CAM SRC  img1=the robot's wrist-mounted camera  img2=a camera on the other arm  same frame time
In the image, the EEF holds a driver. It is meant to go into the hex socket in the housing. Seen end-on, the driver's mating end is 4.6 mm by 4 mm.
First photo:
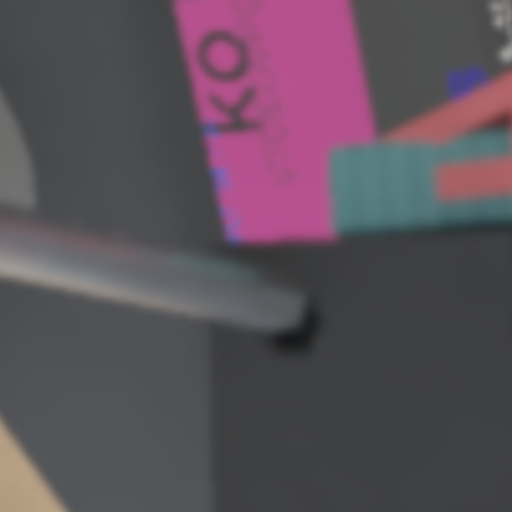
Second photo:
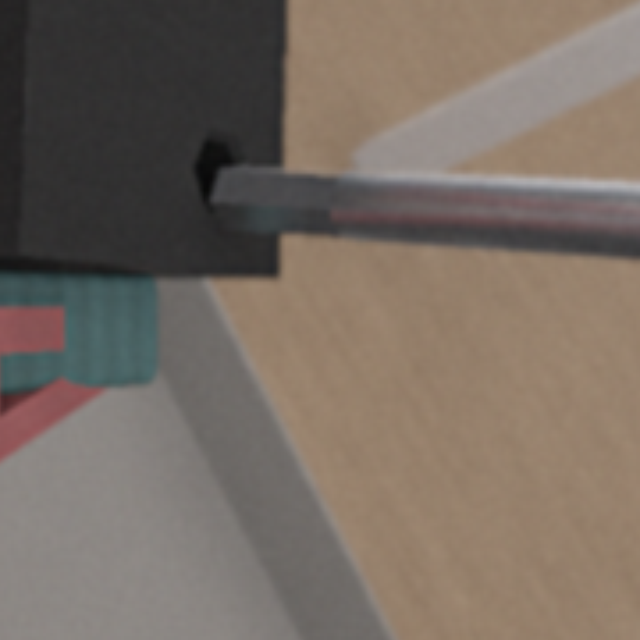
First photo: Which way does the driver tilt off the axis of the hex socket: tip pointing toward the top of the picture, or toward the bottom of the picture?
down
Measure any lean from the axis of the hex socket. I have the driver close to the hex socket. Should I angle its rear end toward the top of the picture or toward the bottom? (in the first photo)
Bottom
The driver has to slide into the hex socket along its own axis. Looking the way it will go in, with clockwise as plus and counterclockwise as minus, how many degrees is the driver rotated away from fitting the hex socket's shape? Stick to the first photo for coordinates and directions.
-13°
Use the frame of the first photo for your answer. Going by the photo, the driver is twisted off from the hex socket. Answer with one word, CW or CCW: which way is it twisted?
CCW
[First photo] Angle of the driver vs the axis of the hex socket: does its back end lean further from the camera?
no
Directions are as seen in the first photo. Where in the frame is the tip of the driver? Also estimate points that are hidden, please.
(282, 303)
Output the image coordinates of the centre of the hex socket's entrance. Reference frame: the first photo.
(289, 323)
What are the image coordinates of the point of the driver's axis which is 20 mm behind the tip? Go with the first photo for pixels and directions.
(178, 279)
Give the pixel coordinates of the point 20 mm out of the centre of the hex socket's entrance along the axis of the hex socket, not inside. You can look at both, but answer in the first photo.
(178, 319)
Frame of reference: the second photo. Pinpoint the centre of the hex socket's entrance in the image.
(222, 172)
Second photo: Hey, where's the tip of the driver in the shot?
(229, 197)
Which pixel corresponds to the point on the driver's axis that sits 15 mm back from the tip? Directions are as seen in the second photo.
(416, 208)
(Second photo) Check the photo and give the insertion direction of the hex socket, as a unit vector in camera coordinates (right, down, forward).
[-0.88, 0.00, 0.47]
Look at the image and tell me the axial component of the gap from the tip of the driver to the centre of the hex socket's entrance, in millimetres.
0 mm
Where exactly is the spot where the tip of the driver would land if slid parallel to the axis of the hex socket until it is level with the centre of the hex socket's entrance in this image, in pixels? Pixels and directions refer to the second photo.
(225, 197)
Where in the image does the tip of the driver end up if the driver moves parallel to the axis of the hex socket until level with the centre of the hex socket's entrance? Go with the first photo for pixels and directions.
(283, 303)
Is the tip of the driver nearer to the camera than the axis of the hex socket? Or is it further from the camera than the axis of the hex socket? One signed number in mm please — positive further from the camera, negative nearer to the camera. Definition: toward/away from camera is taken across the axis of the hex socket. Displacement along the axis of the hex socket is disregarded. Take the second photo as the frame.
0
